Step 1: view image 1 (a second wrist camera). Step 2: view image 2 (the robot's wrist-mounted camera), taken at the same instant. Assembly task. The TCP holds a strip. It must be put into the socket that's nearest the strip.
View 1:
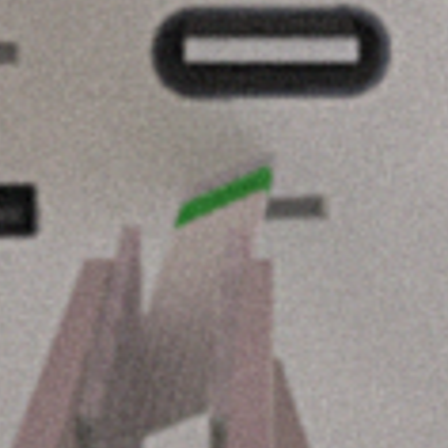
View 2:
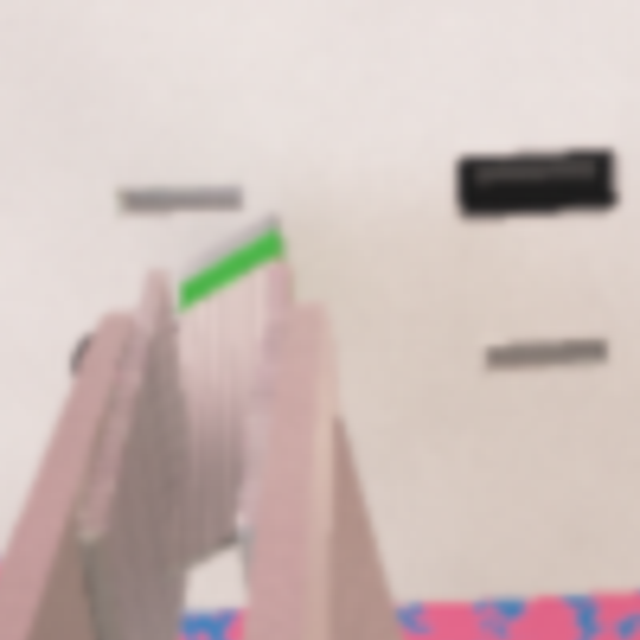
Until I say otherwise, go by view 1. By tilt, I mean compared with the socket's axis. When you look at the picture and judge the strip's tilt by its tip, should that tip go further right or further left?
The tip should go further left.

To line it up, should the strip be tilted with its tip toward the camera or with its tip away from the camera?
Tilt it 2° with its tip away from the camera.

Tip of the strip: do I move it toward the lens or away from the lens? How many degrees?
Away from the lens, 2°

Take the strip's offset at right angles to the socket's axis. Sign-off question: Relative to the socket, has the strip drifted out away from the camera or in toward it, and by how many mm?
In toward the camera, 3.9 mm

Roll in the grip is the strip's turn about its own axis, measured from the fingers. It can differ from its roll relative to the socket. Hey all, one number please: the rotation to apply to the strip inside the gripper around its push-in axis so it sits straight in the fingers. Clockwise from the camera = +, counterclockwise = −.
27°

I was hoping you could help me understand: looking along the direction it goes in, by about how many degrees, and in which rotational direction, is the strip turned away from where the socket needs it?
27° counterclockwise

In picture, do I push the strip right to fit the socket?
Yes
